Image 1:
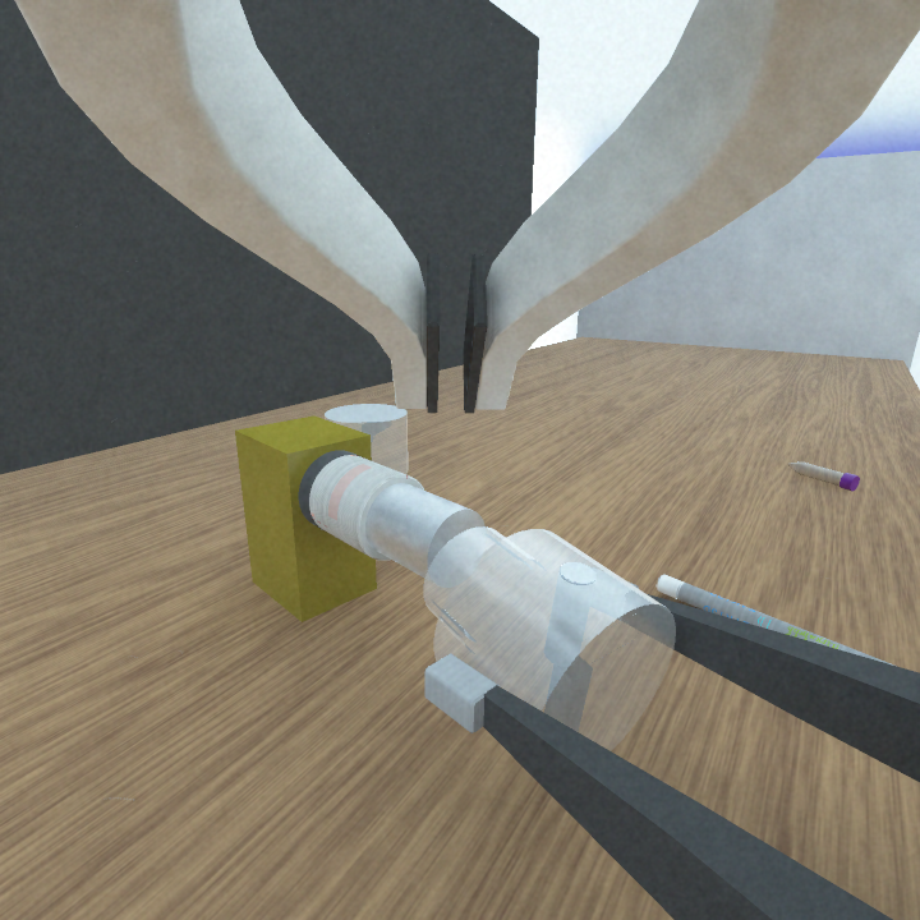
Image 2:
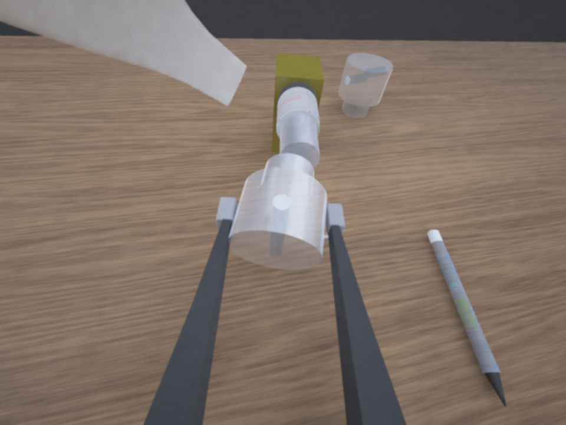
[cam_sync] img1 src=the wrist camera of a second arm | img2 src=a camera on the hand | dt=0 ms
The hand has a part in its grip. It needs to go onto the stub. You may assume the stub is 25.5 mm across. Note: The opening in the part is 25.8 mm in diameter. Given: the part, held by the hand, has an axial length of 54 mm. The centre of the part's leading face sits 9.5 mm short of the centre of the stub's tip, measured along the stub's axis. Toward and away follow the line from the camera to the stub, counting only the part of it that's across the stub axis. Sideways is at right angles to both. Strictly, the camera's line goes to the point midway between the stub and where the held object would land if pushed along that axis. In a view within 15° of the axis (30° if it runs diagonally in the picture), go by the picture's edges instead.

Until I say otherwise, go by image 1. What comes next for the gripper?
Tilt the part's tail end 11° up in the image and 2° away from the camera, pivoting on its leading end. Shift the part 5.2 mm up in the image and 3.7 mm away from the camera. Then slide it straight on.
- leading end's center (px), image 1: (465,572)
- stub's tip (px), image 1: (458,548)
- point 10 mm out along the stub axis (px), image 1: (481,560)
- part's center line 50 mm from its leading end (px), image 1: (594,683)
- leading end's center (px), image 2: (289,170)
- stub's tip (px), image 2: (299,158)
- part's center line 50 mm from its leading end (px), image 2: (275,245)
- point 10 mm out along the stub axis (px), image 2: (300,169)
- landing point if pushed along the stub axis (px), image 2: (289,160)
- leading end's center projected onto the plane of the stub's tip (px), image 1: (443,560)
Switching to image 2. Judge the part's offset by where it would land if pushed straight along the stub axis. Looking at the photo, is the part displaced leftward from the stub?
Yes
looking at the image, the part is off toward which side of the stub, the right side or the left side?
the left side
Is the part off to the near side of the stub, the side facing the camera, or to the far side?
far
